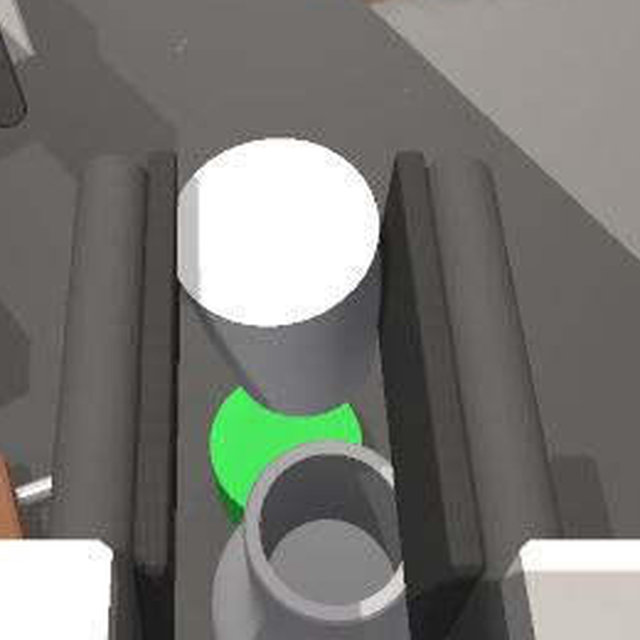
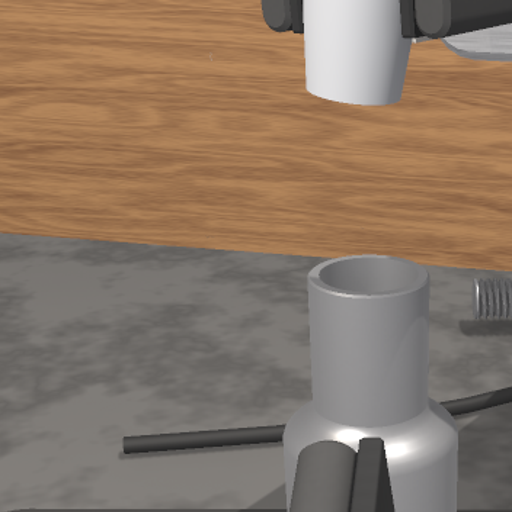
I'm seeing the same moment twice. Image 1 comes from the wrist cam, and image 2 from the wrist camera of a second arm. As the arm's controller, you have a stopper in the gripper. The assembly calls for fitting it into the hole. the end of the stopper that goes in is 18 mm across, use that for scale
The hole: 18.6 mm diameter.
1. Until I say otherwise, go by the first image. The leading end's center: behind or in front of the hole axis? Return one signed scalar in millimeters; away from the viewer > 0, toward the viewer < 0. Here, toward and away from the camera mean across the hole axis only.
+7

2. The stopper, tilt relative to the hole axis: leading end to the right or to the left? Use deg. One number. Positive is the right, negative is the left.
+6

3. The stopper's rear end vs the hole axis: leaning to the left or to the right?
left

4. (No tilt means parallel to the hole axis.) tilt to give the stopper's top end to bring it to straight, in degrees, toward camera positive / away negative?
-2°

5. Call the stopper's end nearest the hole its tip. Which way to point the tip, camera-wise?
Toward the camera.

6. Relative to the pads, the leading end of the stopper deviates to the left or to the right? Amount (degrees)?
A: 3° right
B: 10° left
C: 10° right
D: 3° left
C

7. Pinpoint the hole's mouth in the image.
[332, 526]

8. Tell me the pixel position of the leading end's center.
[301, 346]

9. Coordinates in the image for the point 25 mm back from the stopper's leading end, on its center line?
[272, 230]

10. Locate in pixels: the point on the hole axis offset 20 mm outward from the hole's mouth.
[335, 467]

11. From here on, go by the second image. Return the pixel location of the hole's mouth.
[368, 274]

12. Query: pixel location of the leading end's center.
[353, 92]

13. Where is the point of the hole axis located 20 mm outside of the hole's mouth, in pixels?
[367, 169]

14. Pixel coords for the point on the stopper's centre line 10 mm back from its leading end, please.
[358, 31]

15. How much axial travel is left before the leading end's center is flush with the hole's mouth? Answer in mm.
35 mm

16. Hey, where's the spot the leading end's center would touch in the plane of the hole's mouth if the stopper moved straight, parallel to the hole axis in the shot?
[358, 289]

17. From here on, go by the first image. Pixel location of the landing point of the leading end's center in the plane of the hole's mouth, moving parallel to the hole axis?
[303, 467]
